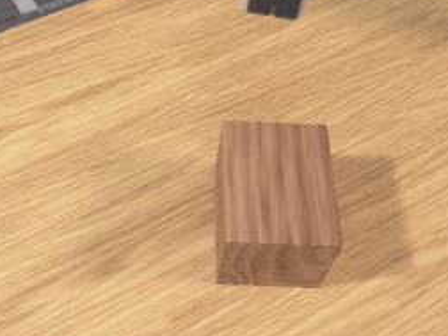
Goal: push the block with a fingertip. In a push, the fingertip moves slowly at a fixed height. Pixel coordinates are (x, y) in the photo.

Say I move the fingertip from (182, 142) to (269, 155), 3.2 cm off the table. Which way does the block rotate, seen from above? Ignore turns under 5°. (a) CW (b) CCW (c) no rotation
a
